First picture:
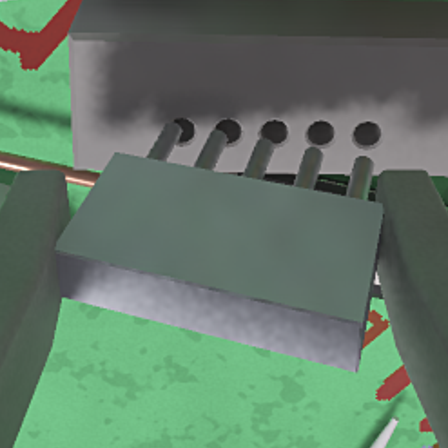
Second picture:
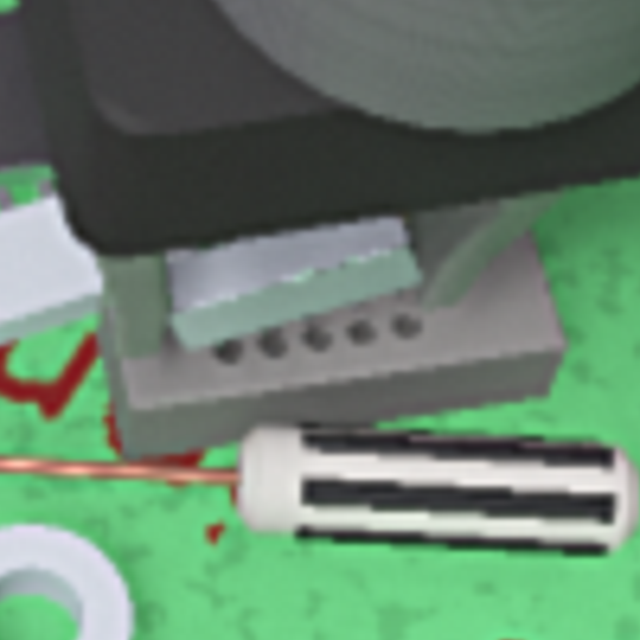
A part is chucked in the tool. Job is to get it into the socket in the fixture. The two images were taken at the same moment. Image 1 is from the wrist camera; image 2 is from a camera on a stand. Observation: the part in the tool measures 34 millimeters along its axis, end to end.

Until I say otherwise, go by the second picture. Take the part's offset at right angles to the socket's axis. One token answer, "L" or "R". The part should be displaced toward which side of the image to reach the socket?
R

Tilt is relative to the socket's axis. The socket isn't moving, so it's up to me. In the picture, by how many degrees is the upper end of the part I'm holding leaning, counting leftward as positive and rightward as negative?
11.6°

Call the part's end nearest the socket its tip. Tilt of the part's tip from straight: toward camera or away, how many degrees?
Away, 17.1°

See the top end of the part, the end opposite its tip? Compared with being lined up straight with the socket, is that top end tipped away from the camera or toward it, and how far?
Toward the camera, 17.1 degrees.
